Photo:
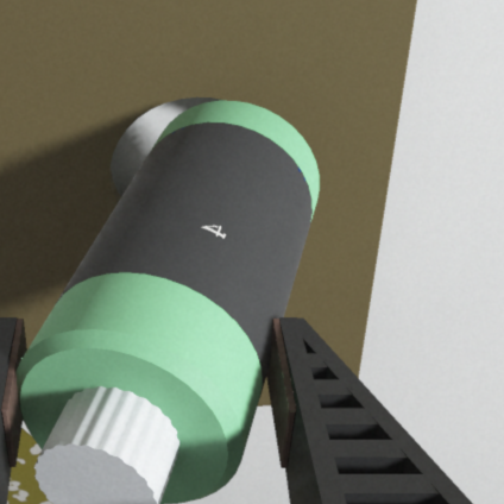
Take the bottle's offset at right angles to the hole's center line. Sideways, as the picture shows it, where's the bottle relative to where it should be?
Too far right
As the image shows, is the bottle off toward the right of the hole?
Yes
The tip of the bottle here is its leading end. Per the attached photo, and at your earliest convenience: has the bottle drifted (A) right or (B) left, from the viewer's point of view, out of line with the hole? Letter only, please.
A
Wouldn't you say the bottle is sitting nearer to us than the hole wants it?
Yes
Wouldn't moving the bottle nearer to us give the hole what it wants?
No
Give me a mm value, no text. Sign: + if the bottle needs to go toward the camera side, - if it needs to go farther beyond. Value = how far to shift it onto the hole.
-6.5
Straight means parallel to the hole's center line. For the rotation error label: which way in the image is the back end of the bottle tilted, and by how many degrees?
Left, 18°
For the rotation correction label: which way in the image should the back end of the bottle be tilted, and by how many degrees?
Right, 18°
